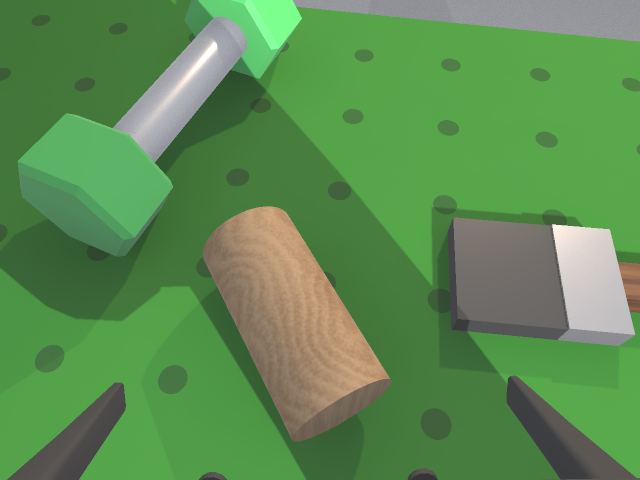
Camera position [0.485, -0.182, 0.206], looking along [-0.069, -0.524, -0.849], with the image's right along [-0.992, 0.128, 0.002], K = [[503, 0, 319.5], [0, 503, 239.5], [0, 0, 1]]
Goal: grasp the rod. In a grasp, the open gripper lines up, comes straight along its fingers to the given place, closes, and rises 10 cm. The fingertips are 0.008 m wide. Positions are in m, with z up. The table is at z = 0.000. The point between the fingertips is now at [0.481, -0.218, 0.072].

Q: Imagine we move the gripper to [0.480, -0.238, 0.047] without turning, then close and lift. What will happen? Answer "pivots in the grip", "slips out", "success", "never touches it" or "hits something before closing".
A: never touches it
